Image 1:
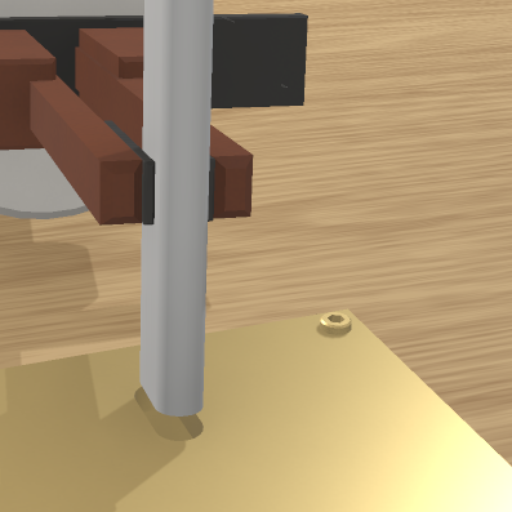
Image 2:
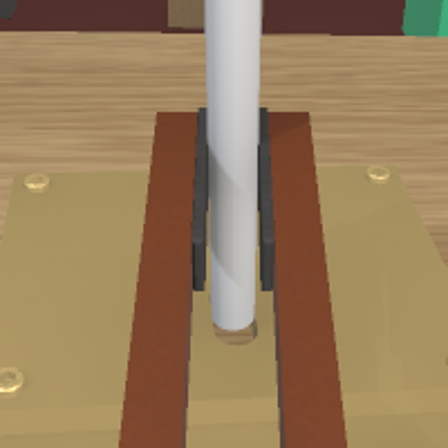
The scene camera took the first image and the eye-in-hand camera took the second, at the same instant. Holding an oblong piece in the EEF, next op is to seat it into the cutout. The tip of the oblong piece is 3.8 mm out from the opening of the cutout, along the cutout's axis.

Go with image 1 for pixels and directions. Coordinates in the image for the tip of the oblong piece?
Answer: x=170, y=393
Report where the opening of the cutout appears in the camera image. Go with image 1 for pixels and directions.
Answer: x=168, y=410
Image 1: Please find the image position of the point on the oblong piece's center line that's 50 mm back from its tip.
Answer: x=176, y=86
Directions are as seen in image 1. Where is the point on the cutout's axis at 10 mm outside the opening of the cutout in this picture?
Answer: x=169, y=357
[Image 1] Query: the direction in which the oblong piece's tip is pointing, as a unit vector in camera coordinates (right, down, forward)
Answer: [-0.02, 0.96, 0.27]
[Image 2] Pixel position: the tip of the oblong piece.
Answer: x=232, y=294
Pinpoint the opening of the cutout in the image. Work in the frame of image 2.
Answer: x=233, y=313
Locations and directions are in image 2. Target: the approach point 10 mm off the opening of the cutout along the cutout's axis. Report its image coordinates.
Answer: x=235, y=269
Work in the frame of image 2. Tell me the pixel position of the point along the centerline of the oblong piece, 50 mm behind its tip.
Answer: x=232, y=59
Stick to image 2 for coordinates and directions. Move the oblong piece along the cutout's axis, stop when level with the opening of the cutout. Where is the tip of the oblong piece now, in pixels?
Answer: x=232, y=310
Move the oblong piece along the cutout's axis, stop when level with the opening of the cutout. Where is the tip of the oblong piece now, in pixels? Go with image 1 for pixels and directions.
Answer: x=170, y=413
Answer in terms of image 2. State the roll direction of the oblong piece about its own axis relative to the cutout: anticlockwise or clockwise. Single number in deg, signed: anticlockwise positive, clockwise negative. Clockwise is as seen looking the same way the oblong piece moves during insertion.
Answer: -5.9
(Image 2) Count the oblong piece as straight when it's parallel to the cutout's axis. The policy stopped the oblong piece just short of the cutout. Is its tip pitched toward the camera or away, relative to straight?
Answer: Its tip is pitched away from the camera.
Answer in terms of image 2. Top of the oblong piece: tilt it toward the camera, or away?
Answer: Away
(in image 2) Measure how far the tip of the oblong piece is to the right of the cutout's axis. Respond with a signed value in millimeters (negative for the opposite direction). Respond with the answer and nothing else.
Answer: -0.2
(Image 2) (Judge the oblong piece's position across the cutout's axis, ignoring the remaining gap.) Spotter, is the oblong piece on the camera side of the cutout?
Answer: No
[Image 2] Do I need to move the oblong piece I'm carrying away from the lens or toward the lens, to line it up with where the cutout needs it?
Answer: I need to move it toward the lens.
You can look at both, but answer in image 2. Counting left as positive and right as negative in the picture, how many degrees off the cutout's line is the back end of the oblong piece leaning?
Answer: 1.8°
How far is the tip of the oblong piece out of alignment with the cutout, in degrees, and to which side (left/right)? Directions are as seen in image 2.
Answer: 1.8 degrees, right
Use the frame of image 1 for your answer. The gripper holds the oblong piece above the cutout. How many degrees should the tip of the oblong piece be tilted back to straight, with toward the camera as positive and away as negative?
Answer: -8.2°
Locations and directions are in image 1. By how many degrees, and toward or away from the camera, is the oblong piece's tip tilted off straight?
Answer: 8.2 degrees, toward the camera.
